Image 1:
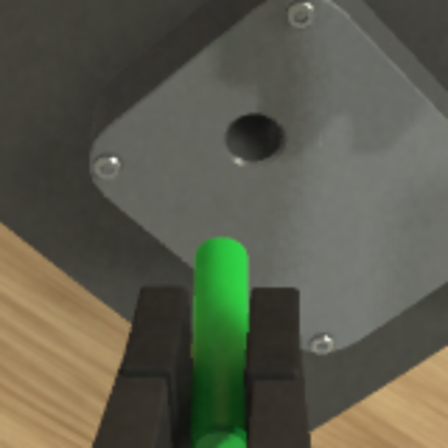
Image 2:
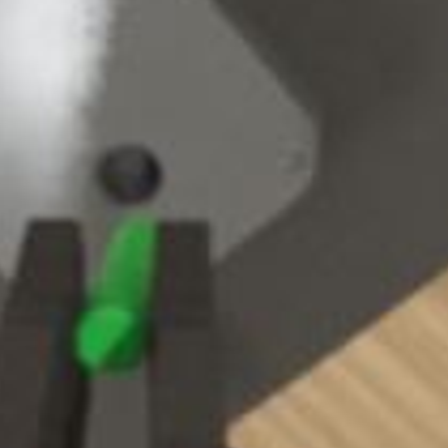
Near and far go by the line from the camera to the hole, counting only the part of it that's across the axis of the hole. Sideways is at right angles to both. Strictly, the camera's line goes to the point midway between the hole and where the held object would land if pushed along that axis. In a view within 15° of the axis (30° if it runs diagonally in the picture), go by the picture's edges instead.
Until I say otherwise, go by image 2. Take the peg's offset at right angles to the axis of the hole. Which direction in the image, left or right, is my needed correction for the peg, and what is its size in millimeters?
Left, 6 mm
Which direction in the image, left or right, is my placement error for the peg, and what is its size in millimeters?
Right, 6 mm
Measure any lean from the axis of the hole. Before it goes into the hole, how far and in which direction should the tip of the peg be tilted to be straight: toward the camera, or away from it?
3° toward the camera
